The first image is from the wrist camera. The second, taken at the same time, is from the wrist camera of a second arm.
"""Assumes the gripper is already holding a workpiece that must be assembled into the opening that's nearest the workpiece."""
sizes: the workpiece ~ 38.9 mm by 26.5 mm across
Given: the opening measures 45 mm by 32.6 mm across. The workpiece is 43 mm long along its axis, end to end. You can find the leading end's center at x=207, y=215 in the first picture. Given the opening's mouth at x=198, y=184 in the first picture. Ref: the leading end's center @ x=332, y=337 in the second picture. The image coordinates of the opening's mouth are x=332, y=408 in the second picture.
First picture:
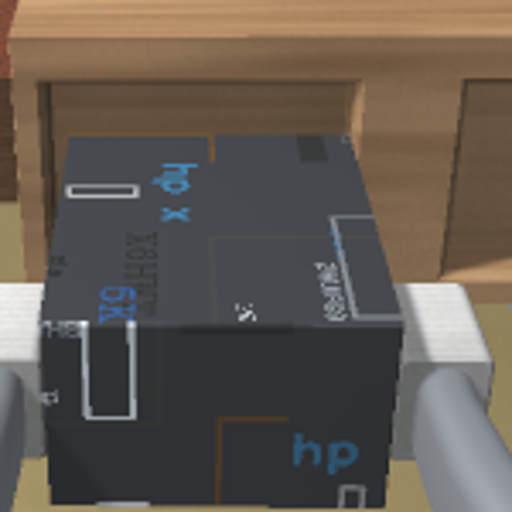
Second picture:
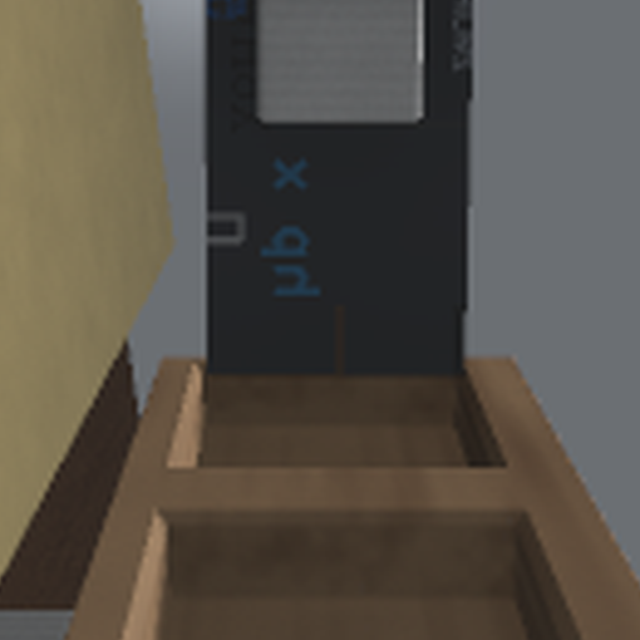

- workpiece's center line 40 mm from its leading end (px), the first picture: x=217, y=403
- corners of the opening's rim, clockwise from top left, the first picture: x=44, y=87, x=356, y=86, x=341, y=274, x=54, y=274
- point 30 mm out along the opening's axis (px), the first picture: x=204, y=304
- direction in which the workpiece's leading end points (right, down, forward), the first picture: [0.03, -0.44, 0.90]
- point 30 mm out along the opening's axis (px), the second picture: x=333, y=149
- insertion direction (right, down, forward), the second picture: [0.00, 0.98, 0.22]
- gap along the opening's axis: 8.6 mm
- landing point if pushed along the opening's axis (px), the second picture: x=331, y=410
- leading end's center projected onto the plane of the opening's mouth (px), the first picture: x=206, y=185
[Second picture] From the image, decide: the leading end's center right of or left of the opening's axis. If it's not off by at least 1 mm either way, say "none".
none
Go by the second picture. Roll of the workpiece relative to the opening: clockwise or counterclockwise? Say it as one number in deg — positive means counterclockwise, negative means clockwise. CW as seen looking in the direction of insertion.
0
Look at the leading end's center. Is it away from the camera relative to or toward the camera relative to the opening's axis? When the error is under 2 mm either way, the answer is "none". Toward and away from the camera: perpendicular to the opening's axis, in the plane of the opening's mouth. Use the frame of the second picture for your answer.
none
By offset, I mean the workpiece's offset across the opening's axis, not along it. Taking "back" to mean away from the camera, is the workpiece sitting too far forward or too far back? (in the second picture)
too far forward
